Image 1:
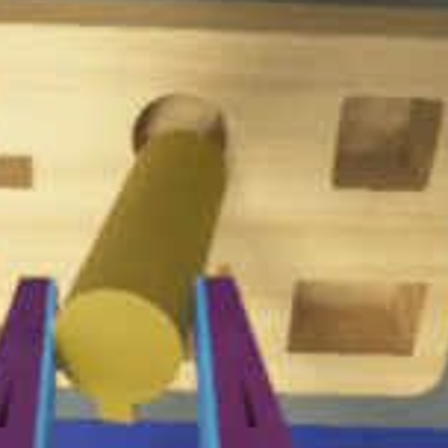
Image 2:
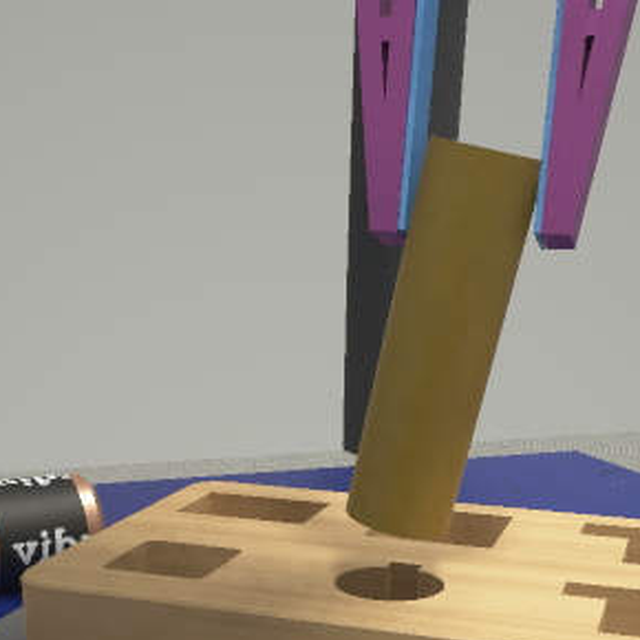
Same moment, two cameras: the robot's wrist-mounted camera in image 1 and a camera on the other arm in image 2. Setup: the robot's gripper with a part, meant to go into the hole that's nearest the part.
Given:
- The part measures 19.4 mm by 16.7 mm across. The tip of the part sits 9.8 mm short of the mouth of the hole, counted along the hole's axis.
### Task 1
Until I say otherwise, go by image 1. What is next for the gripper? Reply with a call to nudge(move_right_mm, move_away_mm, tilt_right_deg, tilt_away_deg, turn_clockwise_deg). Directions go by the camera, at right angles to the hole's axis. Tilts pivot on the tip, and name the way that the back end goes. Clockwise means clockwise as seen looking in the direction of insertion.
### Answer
nudge(0.6, -2.8, 11, 2, 2)
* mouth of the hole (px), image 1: [179, 138]
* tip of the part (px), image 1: [180, 174]
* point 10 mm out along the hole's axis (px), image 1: [182, 160]
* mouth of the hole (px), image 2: [389, 583]
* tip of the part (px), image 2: [396, 519]
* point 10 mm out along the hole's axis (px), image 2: [391, 522]
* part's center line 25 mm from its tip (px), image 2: [434, 363]
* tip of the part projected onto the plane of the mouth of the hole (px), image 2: [394, 578]
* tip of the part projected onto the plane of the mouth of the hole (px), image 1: [178, 152]
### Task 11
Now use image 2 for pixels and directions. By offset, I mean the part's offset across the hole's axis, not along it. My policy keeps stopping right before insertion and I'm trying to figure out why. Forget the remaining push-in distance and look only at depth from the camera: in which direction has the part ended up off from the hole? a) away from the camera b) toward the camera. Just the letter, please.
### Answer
a
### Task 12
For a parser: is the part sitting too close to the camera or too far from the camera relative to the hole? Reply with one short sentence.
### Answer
It is too far from the camera.
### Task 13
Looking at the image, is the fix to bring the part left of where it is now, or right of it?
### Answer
The fix is to bring it left.
